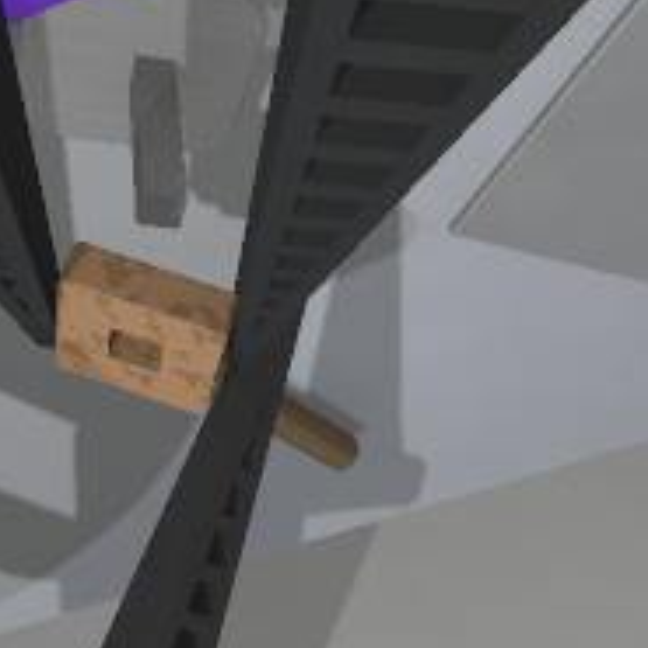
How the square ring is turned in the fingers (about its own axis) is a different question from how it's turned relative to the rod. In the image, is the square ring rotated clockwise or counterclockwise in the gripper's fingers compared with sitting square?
clockwise
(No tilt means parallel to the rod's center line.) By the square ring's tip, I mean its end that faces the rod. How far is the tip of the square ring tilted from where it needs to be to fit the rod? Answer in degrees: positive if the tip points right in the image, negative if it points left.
+21°
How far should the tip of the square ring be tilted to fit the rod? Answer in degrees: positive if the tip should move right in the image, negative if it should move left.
-21°
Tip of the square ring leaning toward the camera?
Yes
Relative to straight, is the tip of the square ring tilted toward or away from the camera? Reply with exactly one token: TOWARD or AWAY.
TOWARD
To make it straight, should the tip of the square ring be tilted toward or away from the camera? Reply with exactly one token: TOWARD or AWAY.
AWAY
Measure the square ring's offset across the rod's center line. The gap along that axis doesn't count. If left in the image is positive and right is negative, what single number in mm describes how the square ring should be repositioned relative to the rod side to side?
-2.8 mm
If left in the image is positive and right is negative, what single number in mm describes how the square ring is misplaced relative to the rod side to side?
+2.8 mm
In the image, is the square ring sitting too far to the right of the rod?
No
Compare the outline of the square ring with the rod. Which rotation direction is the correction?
Clockwise
